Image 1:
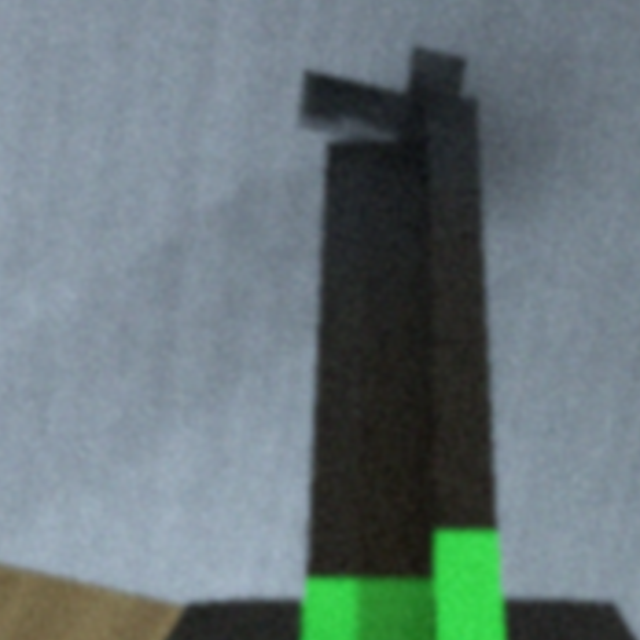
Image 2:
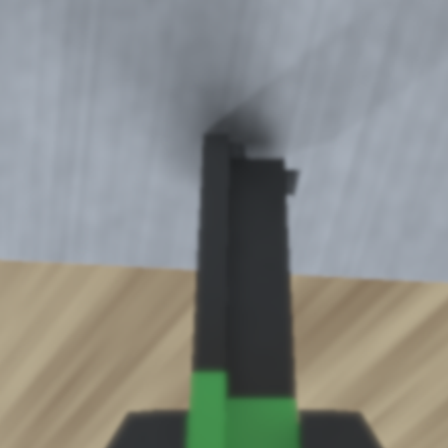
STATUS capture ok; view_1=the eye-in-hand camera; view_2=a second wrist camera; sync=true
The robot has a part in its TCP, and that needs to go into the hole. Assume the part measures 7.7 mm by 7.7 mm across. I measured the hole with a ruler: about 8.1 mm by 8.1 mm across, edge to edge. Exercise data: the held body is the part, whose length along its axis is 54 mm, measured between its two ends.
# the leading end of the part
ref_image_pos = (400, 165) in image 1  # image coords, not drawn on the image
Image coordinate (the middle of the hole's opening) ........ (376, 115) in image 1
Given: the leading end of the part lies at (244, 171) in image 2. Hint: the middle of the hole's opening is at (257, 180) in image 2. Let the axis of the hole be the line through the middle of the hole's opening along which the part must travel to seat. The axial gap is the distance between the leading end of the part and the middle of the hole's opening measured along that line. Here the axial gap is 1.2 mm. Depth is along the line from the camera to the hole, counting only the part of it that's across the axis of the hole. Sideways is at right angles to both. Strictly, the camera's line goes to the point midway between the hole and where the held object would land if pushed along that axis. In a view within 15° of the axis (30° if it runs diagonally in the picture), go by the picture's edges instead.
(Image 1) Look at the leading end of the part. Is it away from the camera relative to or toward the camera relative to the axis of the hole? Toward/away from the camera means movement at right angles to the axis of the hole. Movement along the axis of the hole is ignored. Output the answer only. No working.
away

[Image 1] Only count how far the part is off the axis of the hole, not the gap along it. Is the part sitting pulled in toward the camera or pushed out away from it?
Pushed out away from the camera, 1.5 mm.

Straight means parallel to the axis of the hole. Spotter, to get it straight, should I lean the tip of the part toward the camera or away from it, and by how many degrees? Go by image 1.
Away from the camera, 5°

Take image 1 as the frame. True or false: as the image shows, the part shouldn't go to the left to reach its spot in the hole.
False

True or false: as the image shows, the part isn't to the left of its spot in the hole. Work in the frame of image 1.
True

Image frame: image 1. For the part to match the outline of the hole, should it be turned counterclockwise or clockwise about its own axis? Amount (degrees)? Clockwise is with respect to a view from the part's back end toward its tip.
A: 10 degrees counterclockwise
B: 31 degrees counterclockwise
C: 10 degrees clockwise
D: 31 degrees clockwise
C

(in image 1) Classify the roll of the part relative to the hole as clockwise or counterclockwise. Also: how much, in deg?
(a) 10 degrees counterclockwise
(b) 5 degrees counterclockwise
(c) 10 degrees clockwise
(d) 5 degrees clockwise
a

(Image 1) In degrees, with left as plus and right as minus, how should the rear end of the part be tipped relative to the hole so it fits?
+10°

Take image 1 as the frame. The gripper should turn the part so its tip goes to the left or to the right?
So the tip goes to the right.

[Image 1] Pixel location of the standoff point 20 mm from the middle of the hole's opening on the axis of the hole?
(312, 267)

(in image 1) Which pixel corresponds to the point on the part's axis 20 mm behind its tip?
(400, 383)

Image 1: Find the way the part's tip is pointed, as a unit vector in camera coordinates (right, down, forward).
[0.00, -0.69, 0.72]

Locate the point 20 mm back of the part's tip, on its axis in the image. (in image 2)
(244, 291)

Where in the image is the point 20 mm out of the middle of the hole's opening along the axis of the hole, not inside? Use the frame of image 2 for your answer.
(289, 323)

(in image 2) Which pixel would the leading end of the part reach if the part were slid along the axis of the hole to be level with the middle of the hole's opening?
(242, 163)

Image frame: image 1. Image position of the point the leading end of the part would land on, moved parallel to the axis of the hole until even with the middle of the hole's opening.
(404, 157)

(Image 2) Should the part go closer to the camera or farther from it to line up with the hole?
Farther

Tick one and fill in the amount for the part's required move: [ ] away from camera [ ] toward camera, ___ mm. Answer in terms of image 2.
Away from camera, 2.4 mm

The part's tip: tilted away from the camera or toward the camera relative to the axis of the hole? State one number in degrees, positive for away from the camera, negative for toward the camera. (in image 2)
10

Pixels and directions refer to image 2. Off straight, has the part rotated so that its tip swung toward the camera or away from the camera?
Away from the camera
